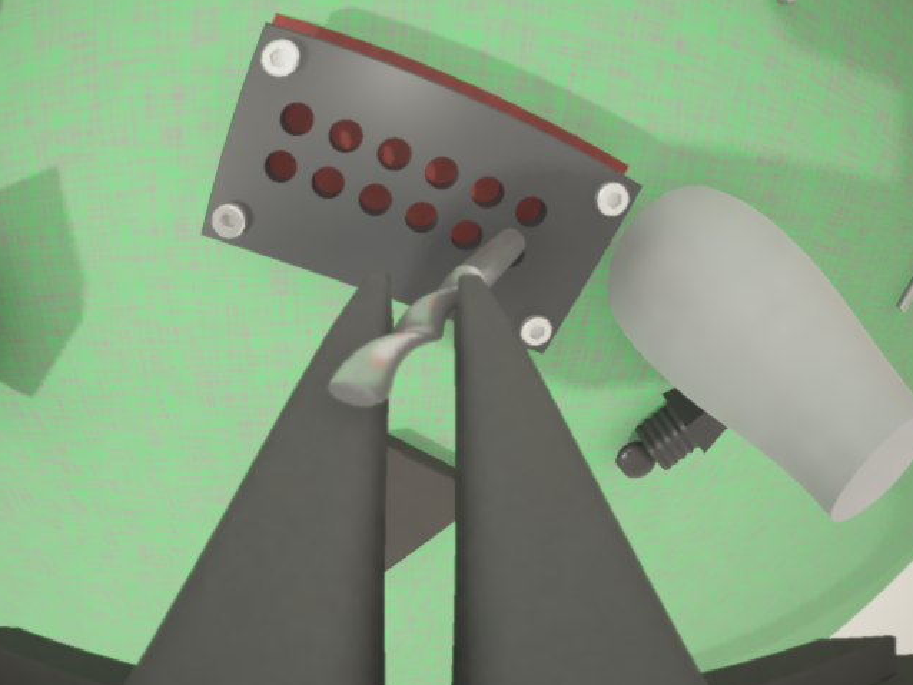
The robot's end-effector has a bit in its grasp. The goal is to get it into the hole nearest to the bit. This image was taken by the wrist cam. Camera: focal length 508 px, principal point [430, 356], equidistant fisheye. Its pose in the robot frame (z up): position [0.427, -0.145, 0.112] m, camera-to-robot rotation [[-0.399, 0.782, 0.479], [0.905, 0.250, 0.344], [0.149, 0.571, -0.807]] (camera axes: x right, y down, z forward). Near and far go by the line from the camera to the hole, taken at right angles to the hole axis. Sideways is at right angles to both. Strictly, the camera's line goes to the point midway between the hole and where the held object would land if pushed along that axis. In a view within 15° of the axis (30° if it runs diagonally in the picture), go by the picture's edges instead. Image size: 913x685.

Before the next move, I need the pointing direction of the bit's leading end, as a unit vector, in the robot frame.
[-0.11, 0.53, -0.84]
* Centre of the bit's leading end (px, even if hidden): [511, 241]
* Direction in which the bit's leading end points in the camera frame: [0.40, -0.44, 0.81]
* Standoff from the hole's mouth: 2 mm
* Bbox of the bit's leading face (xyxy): [500, 230, 523, 253]
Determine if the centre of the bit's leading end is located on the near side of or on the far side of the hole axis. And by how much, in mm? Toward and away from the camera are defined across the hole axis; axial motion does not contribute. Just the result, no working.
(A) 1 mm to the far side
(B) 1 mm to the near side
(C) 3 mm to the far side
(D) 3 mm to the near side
D
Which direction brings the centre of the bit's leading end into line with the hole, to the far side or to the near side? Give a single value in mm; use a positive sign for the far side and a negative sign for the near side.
3
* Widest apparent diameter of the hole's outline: 31 px
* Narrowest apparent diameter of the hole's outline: 29 px
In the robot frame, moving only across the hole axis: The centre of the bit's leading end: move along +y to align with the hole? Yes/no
Yes
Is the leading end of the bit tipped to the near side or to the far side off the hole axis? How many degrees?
Far side, 18°
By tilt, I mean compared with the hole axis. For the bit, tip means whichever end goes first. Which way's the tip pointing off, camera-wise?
Away from the camera.
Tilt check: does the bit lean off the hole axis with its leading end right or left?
Right
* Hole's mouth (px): [509, 253]
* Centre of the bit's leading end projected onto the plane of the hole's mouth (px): [509, 238]
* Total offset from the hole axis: 3 mm
